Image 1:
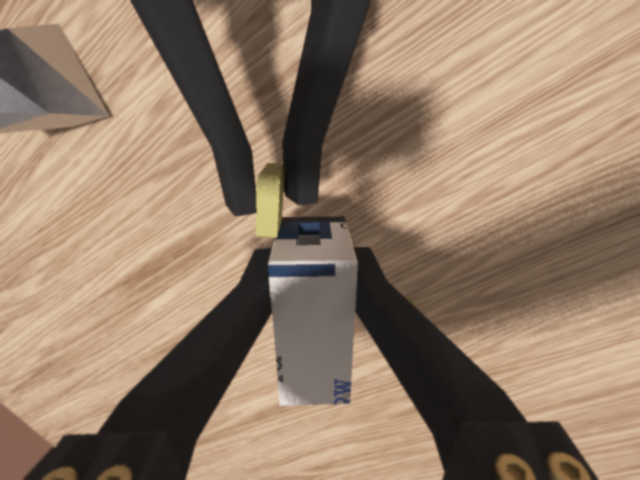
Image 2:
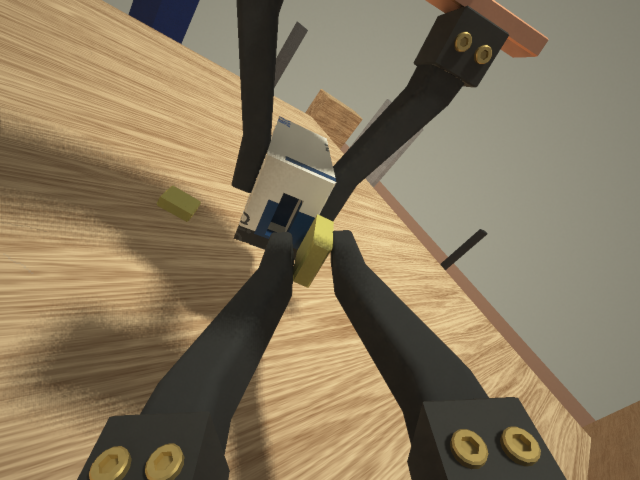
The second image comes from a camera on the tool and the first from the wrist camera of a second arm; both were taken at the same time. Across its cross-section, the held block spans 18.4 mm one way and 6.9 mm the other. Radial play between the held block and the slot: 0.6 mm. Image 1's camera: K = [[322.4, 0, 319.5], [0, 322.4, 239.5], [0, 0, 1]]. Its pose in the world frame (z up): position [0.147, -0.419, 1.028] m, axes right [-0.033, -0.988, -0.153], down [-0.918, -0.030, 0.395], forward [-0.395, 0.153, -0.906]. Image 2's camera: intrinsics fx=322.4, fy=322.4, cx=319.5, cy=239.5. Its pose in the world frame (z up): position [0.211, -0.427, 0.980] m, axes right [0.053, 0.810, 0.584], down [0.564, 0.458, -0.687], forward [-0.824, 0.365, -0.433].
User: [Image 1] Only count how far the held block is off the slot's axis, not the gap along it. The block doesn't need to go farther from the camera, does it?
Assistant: No, it doesn't.
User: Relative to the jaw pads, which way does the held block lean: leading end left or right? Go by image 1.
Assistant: Left
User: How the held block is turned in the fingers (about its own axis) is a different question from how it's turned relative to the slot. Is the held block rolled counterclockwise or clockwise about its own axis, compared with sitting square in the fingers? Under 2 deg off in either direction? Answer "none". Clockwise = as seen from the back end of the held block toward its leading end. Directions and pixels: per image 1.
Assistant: Clockwise
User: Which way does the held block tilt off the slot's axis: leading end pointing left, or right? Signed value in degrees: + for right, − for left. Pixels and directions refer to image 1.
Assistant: -6.2
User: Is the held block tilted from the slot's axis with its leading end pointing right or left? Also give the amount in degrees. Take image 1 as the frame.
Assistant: 6.2 deg left
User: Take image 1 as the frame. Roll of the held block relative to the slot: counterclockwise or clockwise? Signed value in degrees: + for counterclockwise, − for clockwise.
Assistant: -0.9
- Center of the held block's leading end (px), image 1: (269, 227)
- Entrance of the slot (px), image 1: (308, 233)
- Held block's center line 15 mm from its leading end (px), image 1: (271, 186)
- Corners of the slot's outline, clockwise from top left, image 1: (298, 222), (319, 222), (320, 245), (296, 245)
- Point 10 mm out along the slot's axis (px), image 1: (308, 206)
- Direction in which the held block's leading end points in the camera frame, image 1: [-0.10, 0.90, 0.42]
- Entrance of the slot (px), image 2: (283, 218)
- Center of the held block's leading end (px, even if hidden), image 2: (315, 236)
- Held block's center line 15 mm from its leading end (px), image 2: (311, 256)
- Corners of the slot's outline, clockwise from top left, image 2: (283, 192), (303, 201), (284, 241), (264, 234)
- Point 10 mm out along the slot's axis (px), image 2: (282, 231)
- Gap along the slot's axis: 1.6 mm
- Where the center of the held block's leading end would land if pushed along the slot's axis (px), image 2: (314, 233)
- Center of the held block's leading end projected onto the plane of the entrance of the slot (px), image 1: (270, 231)
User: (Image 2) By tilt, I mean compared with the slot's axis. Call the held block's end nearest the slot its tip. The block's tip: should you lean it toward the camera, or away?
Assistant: toward
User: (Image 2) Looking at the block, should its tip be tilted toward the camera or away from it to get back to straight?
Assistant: toward
